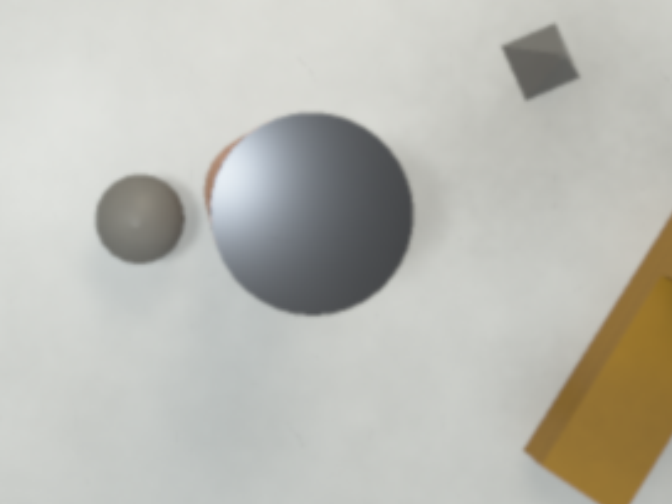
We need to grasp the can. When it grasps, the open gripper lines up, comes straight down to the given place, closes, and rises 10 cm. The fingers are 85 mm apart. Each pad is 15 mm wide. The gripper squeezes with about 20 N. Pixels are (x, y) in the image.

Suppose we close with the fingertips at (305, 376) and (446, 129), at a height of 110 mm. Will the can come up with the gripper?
No.
